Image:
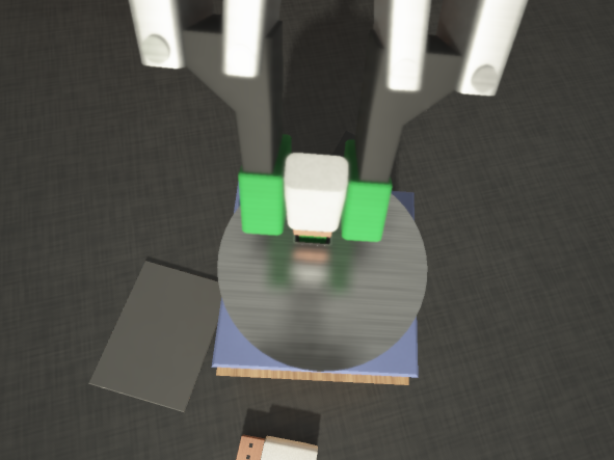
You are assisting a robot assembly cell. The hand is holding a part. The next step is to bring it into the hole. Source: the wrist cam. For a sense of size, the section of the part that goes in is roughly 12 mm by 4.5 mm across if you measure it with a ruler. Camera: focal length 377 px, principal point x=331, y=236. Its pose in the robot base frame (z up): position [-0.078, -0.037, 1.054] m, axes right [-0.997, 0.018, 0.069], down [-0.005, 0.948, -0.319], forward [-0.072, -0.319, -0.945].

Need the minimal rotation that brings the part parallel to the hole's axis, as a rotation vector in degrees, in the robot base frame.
[0, 0, 0]

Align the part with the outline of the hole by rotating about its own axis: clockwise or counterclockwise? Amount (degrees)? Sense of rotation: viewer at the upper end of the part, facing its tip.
0 deg

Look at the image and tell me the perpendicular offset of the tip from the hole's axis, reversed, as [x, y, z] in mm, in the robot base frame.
[-0.2, -0.7, 0.0]

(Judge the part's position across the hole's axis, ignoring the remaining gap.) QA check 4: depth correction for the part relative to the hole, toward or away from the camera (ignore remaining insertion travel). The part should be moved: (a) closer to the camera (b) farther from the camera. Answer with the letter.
b

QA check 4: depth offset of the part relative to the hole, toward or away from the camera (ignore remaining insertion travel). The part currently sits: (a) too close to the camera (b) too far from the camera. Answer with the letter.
a

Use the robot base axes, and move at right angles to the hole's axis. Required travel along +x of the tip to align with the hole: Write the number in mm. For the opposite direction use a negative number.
-0.2

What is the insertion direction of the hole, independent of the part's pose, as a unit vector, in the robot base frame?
[0.00, 0.00, -1.00]

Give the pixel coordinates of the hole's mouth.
x=312, y=236

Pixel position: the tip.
x=312, y=229

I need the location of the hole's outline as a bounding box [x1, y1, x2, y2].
[294, 229, 330, 244]

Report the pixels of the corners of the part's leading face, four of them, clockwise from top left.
x=294, y=221, x=331, y=224, x=330, y=237, x=293, y=234

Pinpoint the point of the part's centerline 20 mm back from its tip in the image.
x=314, y=205

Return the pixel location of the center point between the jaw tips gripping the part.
x=314, y=210

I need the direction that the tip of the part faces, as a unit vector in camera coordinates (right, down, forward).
[-0.07, 0.32, 0.95]

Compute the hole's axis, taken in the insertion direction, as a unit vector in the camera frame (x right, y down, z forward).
[-0.07, 0.32, 0.95]

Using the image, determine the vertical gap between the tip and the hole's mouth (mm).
9.3

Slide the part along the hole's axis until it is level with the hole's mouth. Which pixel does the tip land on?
x=312, y=238

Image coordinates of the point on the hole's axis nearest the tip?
x=313, y=227
